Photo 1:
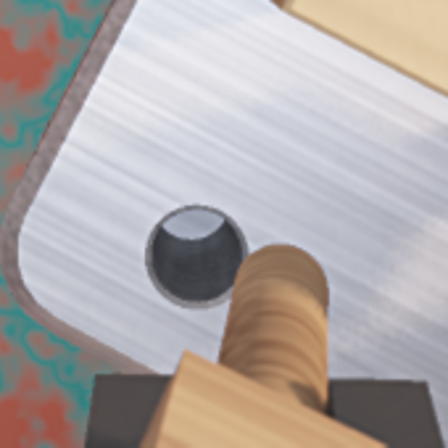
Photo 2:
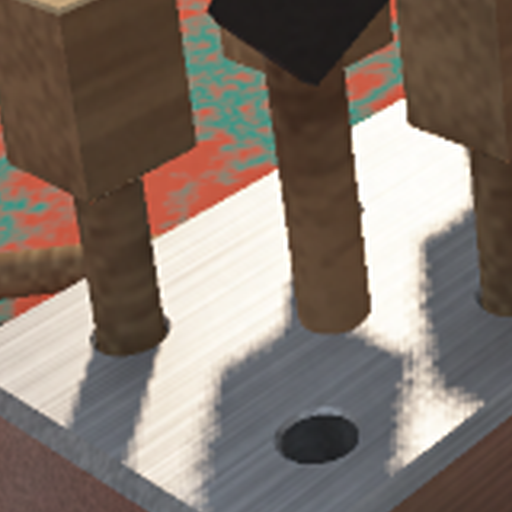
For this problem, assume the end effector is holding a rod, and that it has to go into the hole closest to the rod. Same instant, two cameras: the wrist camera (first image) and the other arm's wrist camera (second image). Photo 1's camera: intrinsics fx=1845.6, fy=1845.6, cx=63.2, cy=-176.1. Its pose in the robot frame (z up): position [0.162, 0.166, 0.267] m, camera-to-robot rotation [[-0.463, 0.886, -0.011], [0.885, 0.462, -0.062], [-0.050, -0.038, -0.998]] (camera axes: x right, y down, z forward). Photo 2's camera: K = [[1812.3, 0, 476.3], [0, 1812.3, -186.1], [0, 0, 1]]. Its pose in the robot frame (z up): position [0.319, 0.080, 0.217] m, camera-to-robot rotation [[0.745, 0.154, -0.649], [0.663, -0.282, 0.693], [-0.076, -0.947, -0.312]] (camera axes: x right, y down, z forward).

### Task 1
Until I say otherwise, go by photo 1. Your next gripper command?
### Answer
Swing the rod's back end 5.5° right, pivoting on its tip. Move the rod 7.1 mm left and 0.6 mm up in the image. Then guide it straight in.
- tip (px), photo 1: (281, 290)
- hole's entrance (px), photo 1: (197, 257)
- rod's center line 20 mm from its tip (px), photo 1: (274, 354)
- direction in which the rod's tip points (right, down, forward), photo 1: [0.15, 0.01, 0.99]
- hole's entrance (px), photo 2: (318, 435)
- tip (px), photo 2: (334, 309)
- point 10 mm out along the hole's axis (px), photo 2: (309, 356)
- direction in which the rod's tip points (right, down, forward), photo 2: [0.07, 0.91, 0.41]
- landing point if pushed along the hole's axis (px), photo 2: (344, 395)
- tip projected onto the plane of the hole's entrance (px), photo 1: (273, 264)
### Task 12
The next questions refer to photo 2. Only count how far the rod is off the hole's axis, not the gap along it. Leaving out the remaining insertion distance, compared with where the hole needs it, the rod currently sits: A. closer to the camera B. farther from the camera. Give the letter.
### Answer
B
